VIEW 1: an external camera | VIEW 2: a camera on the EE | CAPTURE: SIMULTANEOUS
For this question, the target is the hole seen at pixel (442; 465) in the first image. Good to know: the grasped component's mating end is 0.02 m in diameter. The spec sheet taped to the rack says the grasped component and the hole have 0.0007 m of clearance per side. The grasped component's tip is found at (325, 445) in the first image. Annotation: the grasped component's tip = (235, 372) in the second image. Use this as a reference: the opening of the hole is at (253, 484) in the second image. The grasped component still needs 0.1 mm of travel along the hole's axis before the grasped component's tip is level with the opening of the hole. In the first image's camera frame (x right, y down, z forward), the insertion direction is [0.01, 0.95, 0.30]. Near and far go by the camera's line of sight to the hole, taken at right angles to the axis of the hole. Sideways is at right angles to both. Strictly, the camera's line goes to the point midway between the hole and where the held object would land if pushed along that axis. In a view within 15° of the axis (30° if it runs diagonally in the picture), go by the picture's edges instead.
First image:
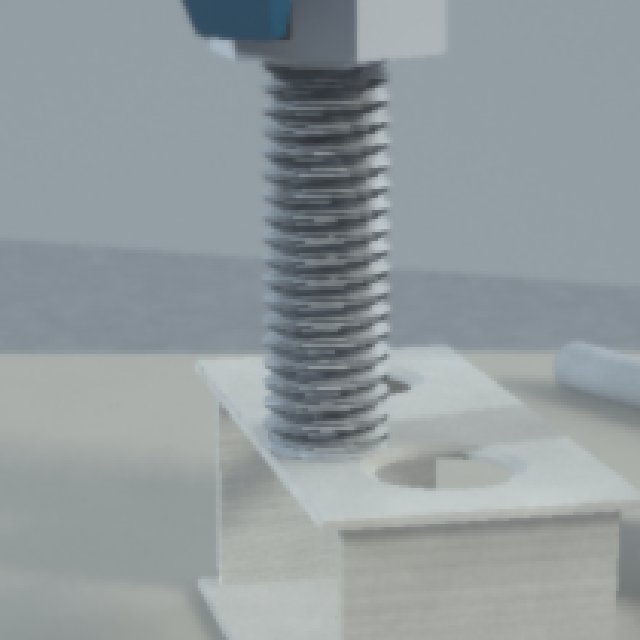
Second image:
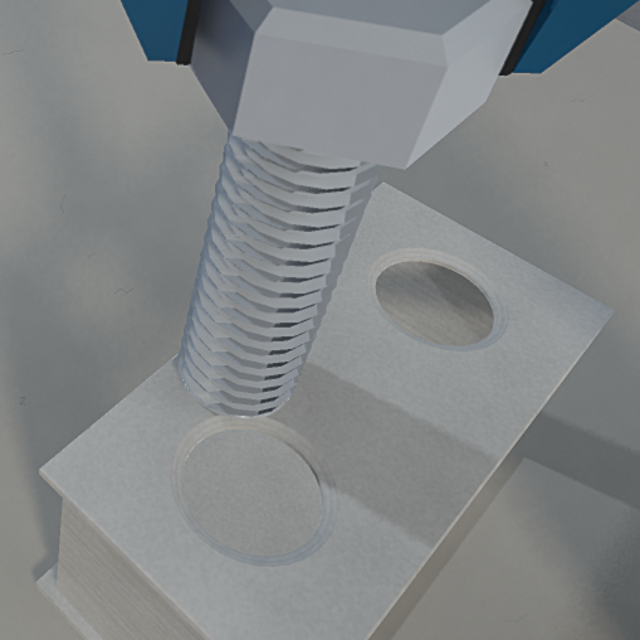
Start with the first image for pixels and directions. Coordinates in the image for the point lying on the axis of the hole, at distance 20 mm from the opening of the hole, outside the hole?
(445, 335)
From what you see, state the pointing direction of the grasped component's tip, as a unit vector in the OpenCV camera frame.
[0.01, 0.95, 0.30]
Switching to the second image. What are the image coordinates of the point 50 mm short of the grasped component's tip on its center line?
(305, 140)
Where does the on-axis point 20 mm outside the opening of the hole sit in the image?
(282, 410)
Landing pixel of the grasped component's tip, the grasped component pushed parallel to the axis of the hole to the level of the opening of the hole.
(235, 372)
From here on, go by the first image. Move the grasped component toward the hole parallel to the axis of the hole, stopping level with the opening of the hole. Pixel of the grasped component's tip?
(325, 446)
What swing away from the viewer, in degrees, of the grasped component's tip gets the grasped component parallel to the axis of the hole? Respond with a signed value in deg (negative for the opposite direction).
0
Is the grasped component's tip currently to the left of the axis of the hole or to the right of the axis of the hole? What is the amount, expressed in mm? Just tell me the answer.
left, 17.9 mm
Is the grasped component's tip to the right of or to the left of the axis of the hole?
left
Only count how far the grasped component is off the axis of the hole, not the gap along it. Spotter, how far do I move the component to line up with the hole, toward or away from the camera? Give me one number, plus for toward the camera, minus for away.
+10.1 mm
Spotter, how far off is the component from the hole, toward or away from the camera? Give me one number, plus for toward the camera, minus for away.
-10.1 mm
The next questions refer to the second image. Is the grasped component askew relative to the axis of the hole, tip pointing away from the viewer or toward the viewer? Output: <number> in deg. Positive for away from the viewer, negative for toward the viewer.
0
